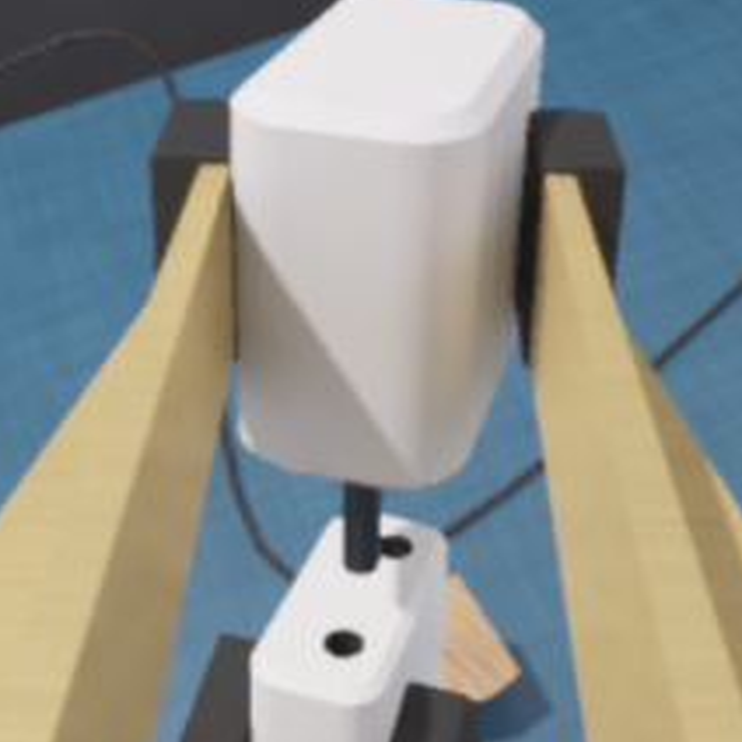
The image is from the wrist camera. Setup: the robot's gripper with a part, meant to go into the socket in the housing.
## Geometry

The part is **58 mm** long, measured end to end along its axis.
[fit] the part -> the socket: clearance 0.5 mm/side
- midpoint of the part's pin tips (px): (384, 517)
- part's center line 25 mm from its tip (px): (390, 331)
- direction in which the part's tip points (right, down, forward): [-0.03, 0.90, 0.44]
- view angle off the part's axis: 53 degrees
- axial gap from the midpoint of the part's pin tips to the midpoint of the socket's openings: 13 mm
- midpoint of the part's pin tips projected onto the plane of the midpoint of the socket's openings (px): (381, 603)

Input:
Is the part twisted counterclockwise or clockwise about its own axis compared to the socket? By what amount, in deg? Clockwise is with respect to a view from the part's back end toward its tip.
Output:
2 degrees counterclockwise

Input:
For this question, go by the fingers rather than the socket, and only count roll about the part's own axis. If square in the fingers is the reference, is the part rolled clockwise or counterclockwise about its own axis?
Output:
clockwise

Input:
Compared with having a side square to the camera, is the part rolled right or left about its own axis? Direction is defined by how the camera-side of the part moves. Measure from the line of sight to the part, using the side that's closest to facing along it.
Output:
left

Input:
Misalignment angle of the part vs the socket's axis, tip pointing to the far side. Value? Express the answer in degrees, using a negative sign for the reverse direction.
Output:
0

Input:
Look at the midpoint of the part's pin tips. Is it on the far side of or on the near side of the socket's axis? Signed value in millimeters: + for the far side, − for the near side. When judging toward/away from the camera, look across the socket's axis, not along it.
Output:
-2

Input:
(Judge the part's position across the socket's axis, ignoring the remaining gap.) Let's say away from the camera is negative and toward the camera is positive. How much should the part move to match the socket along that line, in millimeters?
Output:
-2 mm

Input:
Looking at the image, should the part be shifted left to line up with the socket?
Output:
Yes

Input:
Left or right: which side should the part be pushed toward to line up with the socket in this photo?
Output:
left
